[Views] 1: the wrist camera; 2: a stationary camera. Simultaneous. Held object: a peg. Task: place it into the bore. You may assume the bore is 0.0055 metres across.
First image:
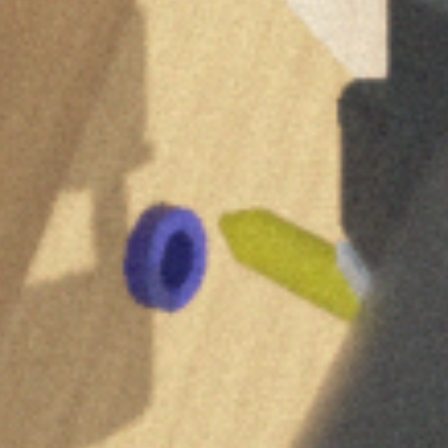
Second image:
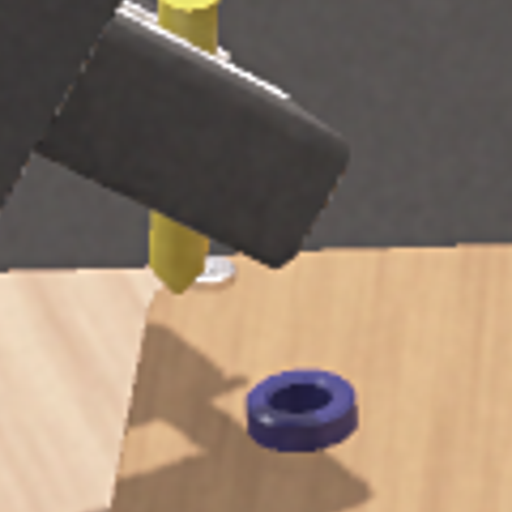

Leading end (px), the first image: (222, 219)
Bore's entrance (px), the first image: (181, 260)
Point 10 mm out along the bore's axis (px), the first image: (270, 283)
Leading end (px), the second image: (177, 289)
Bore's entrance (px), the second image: (300, 394)
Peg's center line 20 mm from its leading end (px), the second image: (184, 115)
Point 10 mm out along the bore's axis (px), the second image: (291, 295)
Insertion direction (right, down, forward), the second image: [0.09, 0.89, 0.44]
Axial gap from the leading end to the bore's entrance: 10.0 mm
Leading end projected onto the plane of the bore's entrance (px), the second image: (186, 387)
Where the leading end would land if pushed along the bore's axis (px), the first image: (131, 200)

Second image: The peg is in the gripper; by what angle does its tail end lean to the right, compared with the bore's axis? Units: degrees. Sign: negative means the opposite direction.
5.9

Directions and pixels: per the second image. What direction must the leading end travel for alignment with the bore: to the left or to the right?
Right

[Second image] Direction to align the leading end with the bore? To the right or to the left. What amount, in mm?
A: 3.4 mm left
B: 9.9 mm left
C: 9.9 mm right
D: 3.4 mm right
C

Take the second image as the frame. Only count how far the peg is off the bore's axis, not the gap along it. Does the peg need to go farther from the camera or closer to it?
Closer to the camera, by 3.1 mm.

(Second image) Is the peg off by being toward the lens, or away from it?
Away from the lens, 3.1 mm.

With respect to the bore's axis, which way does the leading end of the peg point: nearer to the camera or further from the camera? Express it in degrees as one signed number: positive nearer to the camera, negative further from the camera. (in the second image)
-13.5

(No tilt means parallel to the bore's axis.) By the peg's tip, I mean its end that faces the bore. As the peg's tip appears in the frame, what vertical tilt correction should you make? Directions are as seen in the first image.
Tip tilted down
